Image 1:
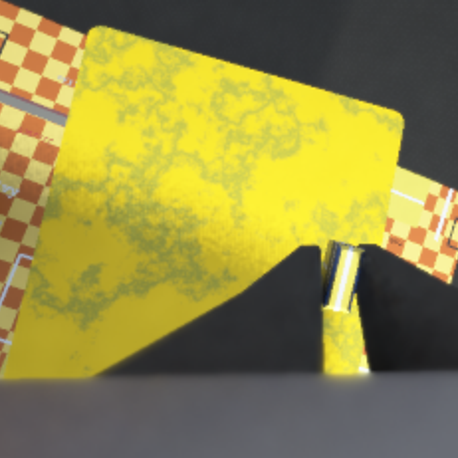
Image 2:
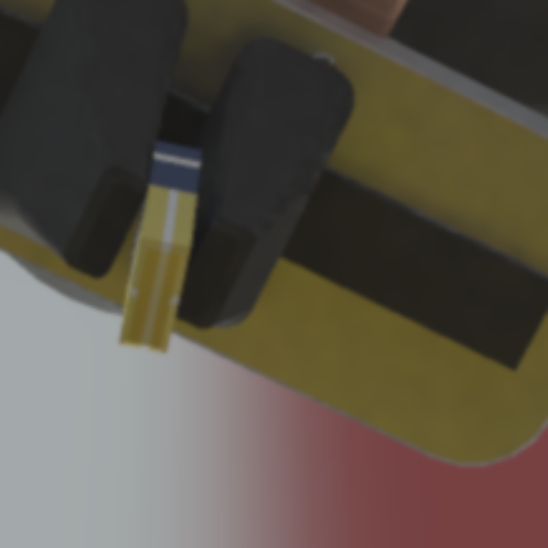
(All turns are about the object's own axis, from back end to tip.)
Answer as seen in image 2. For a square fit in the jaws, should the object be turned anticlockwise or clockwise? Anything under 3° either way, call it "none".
clockwise
